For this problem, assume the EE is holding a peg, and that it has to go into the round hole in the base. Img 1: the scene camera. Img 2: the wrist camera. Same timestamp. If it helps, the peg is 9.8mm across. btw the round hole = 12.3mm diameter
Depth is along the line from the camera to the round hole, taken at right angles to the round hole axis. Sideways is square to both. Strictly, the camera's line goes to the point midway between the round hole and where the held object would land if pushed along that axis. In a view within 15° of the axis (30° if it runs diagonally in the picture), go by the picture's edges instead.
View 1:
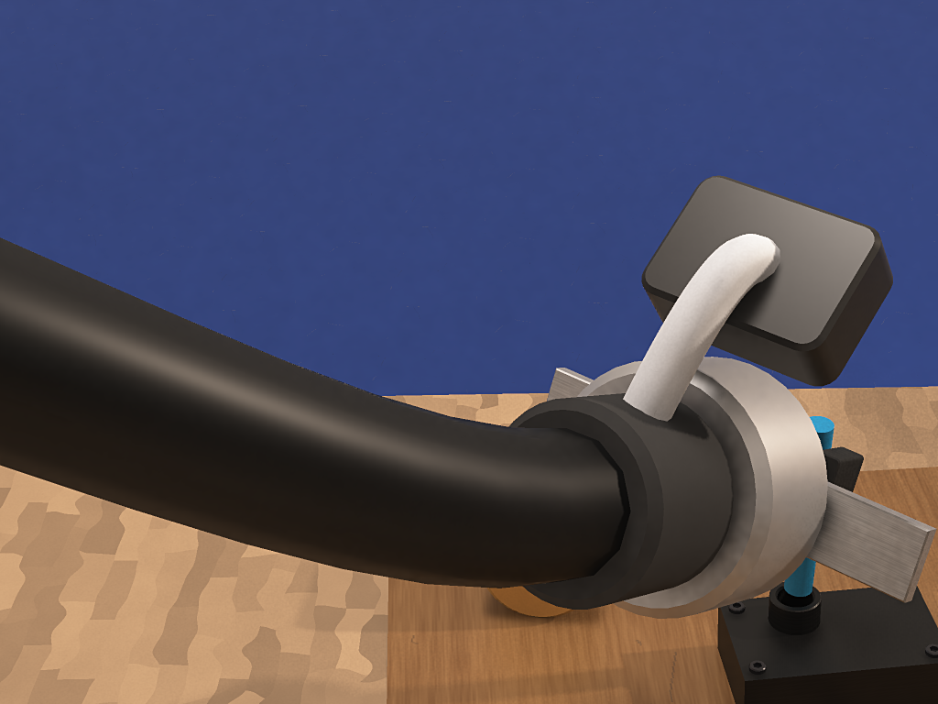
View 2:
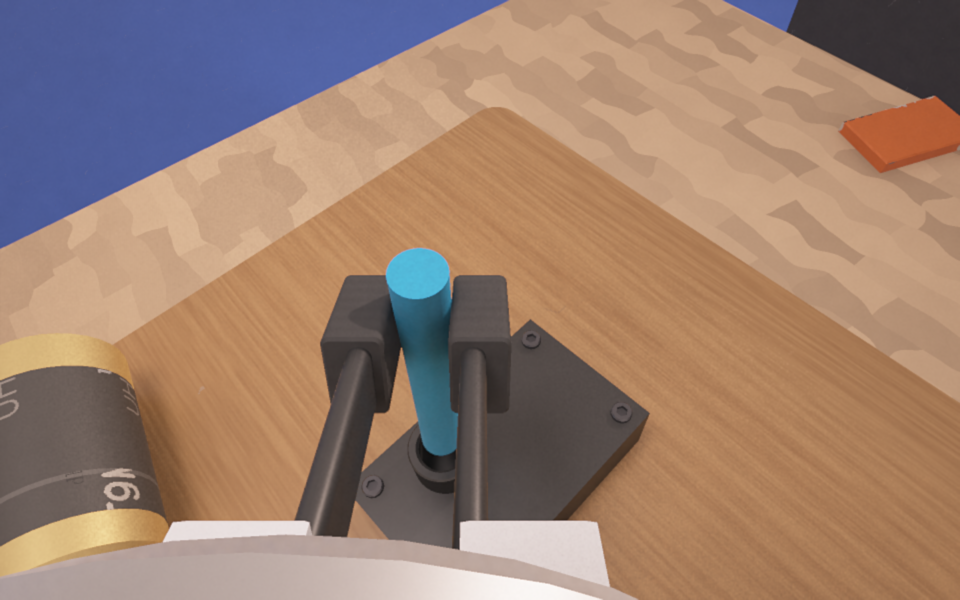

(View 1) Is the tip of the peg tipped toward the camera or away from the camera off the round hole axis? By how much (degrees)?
Away, 2°
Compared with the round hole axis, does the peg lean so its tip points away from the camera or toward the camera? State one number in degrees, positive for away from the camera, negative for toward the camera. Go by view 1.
2
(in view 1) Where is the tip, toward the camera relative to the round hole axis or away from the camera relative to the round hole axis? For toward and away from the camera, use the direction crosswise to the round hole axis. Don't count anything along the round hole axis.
Away
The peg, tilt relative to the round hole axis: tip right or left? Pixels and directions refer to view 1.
Left
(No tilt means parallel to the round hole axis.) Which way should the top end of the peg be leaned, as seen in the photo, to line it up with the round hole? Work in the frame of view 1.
Left
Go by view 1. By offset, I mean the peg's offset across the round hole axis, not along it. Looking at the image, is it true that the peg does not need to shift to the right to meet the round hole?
Yes
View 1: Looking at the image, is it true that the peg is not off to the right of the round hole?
No
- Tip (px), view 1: (798, 587)
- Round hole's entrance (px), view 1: (795, 595)
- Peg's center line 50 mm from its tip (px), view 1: (813, 471)
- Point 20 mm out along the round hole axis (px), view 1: (797, 548)
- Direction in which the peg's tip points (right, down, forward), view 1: [0.00, 0.85, 0.53]
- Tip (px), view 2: (441, 436)
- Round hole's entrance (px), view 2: (442, 445)
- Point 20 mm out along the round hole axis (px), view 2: (431, 414)
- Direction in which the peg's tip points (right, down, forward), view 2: [0.00, 0.56, 0.83]
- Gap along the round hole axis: 2.4 mm
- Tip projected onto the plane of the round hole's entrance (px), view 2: (442, 439)
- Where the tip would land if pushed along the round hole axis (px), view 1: (797, 593)
